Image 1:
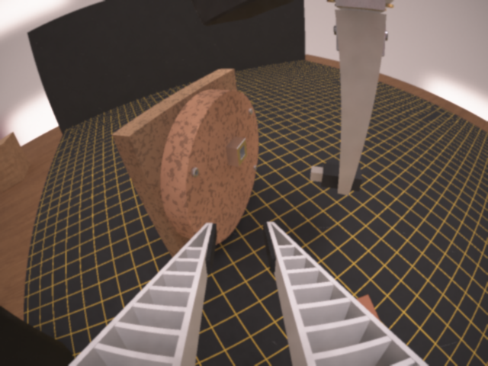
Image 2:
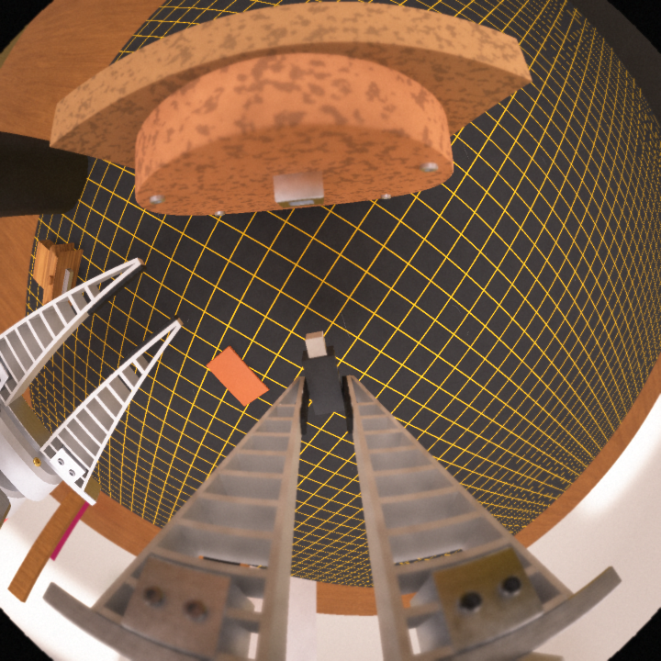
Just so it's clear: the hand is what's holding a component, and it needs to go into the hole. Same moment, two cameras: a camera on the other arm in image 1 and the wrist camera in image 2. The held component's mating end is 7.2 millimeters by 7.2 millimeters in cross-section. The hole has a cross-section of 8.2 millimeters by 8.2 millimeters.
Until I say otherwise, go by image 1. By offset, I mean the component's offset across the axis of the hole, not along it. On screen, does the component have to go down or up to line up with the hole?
Up
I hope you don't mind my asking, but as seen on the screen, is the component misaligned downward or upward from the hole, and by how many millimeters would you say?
Downward, 6.6 mm
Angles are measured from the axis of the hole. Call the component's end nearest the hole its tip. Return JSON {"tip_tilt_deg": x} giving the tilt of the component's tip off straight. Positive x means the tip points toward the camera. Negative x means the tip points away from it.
{"tip_tilt_deg": 5.0}
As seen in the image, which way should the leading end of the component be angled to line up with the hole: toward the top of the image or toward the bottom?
top
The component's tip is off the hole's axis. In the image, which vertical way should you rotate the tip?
Up
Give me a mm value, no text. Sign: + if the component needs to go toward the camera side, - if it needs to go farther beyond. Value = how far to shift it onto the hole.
4.5
